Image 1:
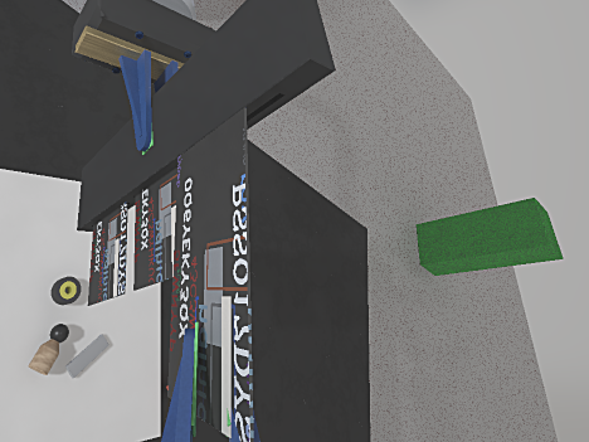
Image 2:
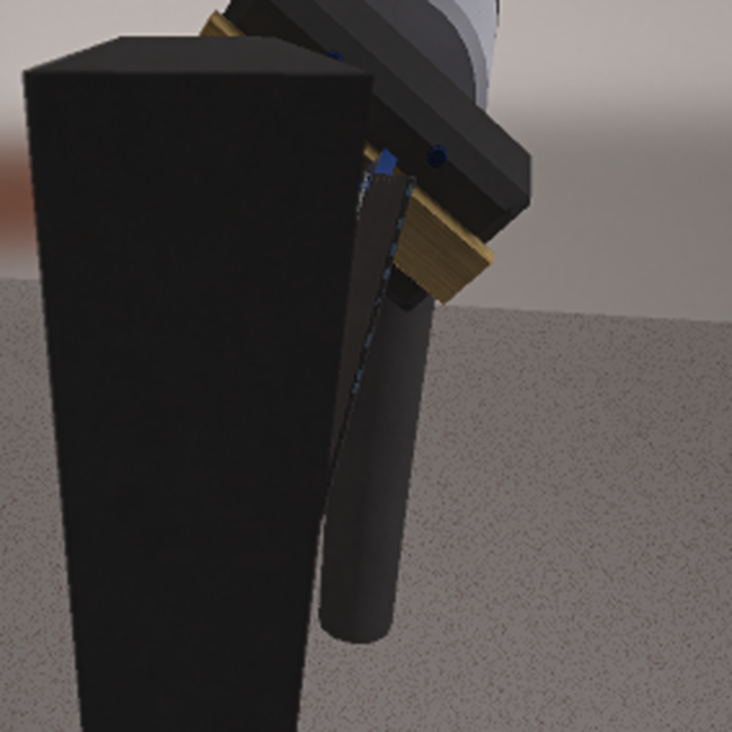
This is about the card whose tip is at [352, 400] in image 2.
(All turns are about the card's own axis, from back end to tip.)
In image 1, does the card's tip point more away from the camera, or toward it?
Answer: Away
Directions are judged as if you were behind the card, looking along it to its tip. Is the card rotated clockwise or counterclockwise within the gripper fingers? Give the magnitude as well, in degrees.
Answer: 26° clockwise
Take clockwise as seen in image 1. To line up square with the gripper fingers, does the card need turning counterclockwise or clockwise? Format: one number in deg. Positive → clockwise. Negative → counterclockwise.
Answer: -26
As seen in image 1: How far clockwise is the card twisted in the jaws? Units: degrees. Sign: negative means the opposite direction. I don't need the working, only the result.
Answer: 26
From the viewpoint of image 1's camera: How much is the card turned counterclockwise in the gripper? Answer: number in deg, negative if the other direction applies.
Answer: -26
